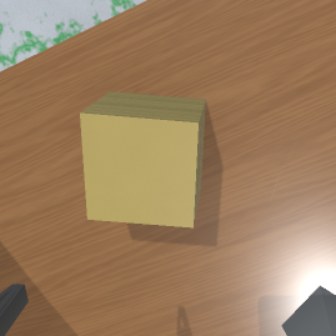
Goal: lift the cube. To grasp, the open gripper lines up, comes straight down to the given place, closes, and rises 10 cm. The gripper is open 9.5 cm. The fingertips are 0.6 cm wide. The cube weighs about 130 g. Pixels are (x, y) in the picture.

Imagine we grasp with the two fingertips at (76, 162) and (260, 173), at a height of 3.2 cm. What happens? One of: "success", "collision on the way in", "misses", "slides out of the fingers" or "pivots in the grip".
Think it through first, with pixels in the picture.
Way in: clear.
The fingers overlap it by 2.1 cm from their tips.
Width at the pads: 5.2 cm
Once gripped, the pads press on it head-on.
Weight: about 130 g
Center of mass: (149, 156), 0.4 cm horizontally from the middle of where it's gripped
The pads can hold that.
Answer: success
